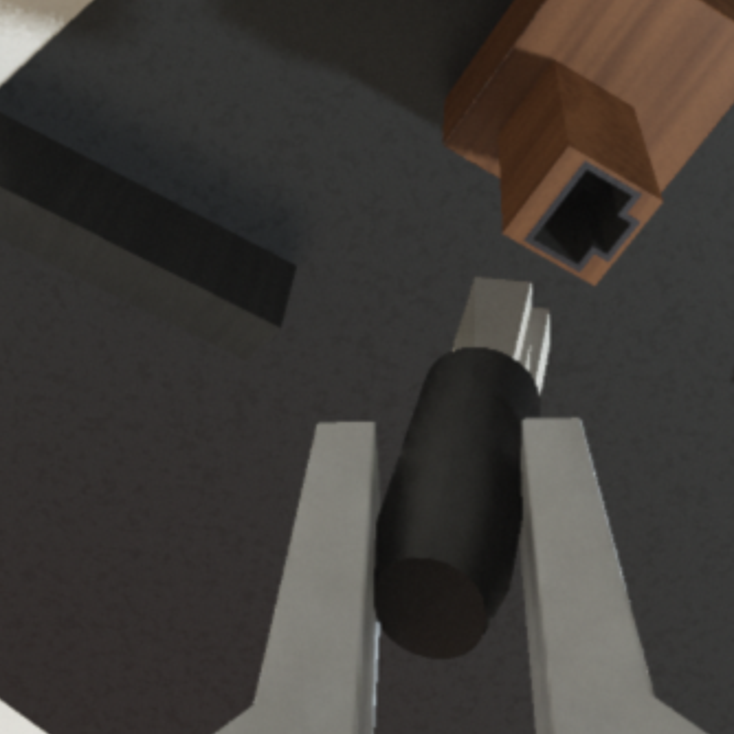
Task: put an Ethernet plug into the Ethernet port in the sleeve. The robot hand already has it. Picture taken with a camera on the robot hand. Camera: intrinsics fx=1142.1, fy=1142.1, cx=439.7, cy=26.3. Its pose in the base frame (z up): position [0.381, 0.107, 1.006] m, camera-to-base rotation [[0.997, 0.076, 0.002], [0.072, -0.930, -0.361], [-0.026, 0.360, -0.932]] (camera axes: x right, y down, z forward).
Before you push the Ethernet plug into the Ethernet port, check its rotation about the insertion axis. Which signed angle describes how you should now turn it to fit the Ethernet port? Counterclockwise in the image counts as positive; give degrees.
-33.0°

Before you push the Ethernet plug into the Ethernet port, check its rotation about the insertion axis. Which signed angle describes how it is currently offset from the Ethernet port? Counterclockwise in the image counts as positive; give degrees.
+33.0°

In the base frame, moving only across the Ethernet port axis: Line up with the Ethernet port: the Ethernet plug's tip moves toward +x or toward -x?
+x

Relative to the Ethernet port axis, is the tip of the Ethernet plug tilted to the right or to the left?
right

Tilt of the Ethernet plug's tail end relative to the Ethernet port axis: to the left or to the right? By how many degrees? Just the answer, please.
9.4° left

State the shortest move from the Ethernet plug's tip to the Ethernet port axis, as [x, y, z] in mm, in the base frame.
[9.8, 6.9, 0.0]

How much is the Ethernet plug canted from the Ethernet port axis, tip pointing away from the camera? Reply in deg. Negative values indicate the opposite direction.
3.3

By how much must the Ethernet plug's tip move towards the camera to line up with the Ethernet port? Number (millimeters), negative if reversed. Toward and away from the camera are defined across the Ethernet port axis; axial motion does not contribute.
4.9

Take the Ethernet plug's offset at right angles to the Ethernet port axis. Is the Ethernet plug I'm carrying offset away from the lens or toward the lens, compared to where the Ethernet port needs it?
It's offset away from the lens.

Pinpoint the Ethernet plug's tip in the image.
(503, 321)

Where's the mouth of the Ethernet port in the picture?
(582, 217)

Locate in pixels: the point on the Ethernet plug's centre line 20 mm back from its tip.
(474, 431)

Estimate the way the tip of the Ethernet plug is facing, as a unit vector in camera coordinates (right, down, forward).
[0.19, -0.32, 0.93]

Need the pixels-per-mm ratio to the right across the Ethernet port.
7.9

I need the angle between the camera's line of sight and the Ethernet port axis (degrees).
31.0

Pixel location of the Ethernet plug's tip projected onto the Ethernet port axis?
(592, 277)

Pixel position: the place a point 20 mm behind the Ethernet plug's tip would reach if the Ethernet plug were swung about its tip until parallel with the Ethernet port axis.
(508, 439)

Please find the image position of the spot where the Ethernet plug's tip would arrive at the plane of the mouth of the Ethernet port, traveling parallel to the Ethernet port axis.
(500, 258)
